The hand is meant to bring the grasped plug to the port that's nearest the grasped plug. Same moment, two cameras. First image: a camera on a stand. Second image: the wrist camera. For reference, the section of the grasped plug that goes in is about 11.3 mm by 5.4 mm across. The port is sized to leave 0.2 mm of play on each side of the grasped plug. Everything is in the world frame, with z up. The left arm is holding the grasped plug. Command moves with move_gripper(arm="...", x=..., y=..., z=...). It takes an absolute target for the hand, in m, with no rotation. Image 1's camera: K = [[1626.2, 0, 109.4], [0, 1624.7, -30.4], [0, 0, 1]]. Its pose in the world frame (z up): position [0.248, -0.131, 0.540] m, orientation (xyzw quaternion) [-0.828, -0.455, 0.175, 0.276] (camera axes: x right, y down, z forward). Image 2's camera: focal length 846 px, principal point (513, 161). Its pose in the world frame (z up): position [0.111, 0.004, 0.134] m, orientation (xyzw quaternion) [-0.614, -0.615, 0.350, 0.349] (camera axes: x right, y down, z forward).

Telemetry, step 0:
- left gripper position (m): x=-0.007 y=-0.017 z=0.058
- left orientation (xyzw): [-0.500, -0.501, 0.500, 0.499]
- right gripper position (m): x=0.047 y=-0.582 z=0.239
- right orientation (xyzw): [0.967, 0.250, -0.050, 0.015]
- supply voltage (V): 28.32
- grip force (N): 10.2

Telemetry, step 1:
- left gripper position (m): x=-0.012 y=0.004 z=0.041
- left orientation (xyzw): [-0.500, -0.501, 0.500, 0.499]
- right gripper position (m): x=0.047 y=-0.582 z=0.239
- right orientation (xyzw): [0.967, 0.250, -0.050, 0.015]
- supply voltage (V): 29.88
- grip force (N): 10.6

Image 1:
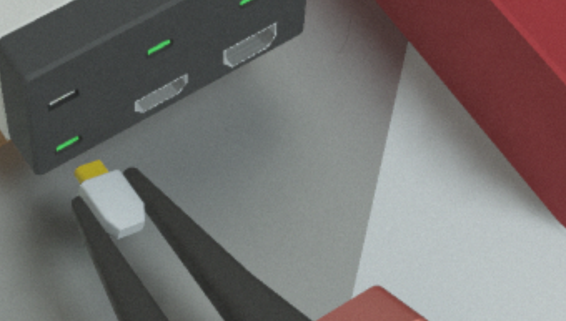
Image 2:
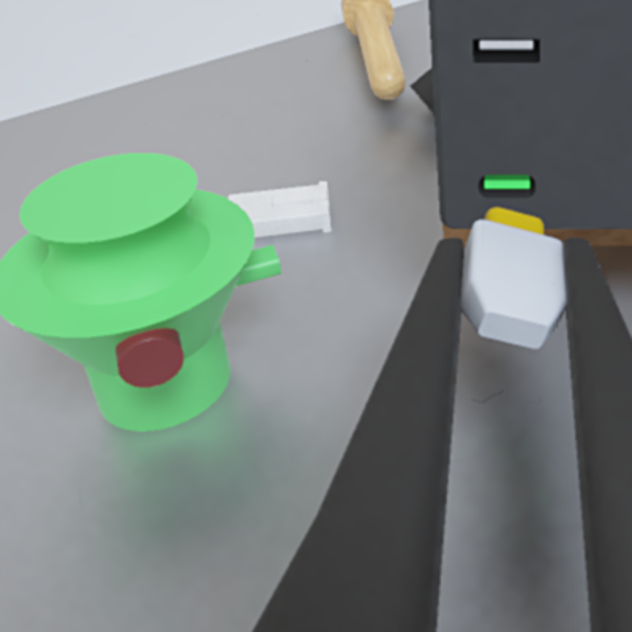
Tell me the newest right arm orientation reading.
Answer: [0.967, 0.250, -0.050, 0.015]
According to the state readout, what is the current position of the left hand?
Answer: x=-0.012 y=0.004 z=0.041
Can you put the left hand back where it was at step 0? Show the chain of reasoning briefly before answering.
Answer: Now at x=-0.012 y=0.004 z=0.041
Move by x=0.005 y=-0.021 z=0.017
x: -0.012 + 0.005 = -0.007
y: 0.004 - 0.021 = -0.017
z: 0.041 + 0.017 = 0.058
Answer: move_gripper(arm="left", x=-0.007, y=-0.017, z=0.058)
